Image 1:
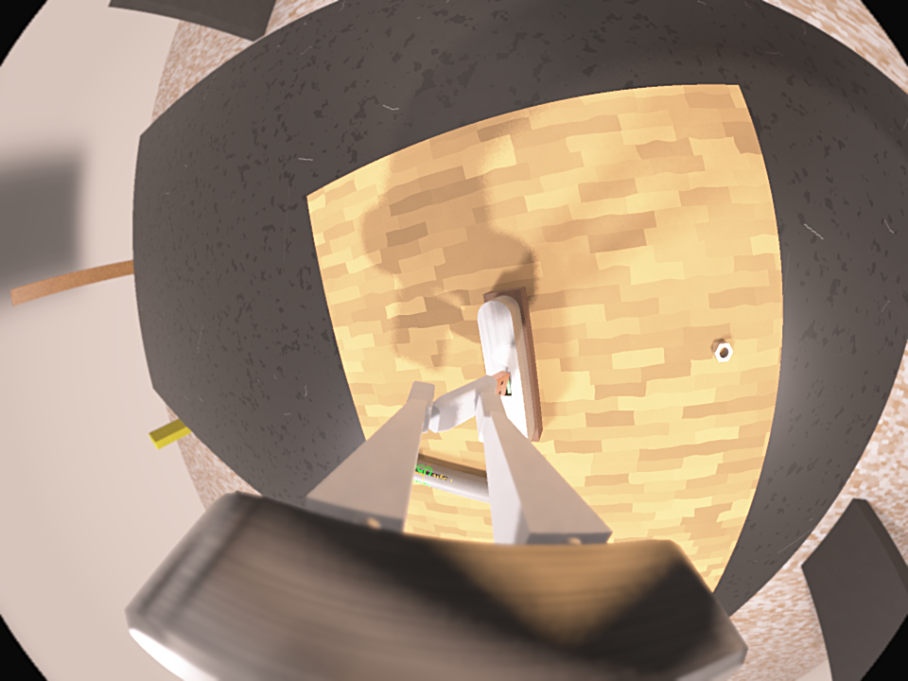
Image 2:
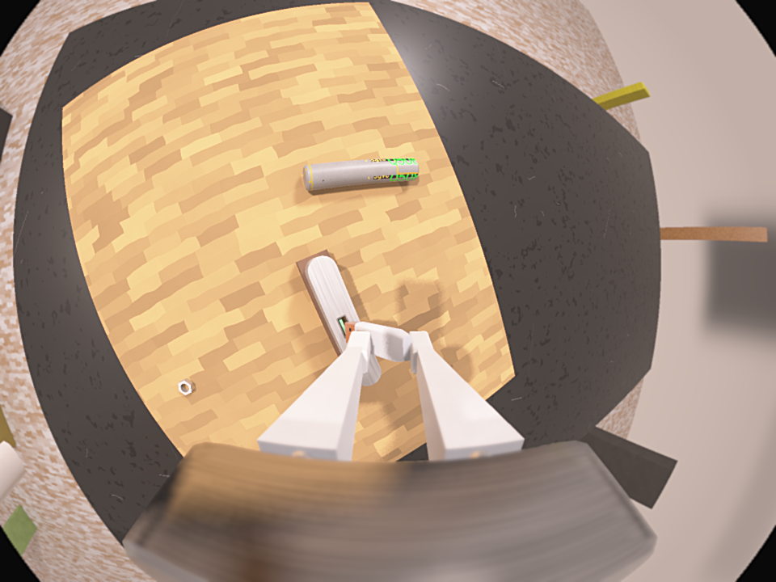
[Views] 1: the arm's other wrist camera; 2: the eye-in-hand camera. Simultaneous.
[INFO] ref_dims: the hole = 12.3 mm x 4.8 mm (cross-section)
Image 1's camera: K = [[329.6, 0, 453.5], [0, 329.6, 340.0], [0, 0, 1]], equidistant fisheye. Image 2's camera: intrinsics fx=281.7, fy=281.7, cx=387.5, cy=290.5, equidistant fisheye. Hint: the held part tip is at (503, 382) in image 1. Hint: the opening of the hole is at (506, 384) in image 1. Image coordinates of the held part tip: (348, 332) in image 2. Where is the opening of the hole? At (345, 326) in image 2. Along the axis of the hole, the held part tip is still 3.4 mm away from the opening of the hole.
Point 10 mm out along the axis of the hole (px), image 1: (500, 392)
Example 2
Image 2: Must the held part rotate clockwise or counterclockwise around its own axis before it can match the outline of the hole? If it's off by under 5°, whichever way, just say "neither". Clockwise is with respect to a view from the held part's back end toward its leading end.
Counterclockwise
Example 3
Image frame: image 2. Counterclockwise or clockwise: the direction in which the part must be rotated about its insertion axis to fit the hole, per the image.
counterclockwise
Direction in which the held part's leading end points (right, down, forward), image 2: [-0.64, -0.03, 0.77]
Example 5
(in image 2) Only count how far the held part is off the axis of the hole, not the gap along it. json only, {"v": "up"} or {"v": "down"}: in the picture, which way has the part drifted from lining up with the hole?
{"v": "down"}
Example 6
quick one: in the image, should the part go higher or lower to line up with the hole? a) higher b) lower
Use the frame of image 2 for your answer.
a
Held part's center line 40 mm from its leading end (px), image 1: (448, 411)
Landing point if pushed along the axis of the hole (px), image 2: (347, 330)
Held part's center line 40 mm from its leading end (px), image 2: (395, 344)
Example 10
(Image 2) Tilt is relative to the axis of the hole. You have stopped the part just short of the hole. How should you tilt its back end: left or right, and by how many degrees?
Left, 18°
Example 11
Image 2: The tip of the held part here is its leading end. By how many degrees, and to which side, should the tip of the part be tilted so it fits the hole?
18° to the right
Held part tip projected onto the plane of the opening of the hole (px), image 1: (505, 379)
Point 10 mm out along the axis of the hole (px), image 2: (349, 330)
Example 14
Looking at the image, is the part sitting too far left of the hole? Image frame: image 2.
No
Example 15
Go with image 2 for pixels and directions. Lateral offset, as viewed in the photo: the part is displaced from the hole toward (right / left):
Right
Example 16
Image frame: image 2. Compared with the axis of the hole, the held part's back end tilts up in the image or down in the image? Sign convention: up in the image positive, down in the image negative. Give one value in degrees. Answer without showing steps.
2
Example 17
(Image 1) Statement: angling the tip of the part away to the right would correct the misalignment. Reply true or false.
false
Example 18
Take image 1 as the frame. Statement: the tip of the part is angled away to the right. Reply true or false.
true
